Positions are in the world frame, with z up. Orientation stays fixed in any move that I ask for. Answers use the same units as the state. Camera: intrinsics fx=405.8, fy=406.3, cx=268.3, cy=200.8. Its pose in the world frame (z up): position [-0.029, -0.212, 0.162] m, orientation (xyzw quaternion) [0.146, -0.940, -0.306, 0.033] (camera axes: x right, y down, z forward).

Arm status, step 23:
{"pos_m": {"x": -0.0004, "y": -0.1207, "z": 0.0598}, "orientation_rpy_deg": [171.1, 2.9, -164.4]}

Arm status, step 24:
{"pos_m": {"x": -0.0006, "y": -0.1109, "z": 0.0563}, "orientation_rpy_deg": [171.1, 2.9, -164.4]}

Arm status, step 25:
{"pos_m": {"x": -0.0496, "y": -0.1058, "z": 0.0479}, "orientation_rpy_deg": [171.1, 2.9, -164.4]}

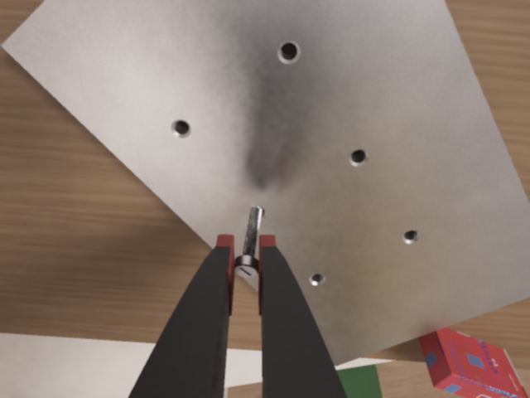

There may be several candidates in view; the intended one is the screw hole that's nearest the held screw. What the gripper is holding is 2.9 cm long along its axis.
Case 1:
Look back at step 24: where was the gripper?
{"x": -0.0006, "y": -0.1109, "z": 0.0563}
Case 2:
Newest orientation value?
[171.1, 2.9, -164.4]
